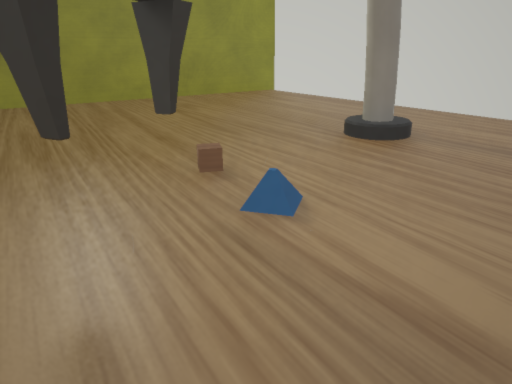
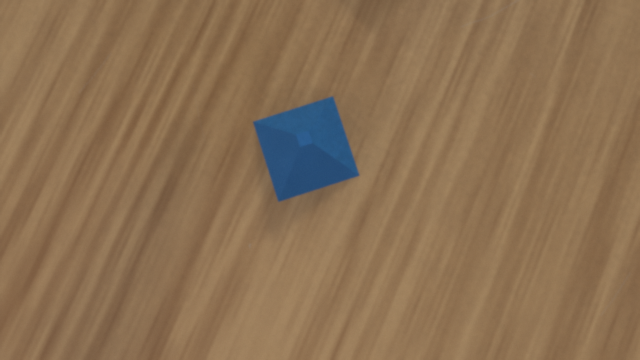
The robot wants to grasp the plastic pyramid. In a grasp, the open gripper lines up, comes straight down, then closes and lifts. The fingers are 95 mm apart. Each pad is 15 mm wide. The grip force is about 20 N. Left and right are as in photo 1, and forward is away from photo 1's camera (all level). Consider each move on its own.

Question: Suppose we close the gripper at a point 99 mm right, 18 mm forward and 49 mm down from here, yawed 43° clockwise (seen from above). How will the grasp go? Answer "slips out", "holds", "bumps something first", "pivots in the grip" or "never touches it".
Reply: slips out

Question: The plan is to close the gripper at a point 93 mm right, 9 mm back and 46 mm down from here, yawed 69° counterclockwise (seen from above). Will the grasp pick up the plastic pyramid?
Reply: No.

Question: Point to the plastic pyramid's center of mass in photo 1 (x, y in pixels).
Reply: [272, 193]
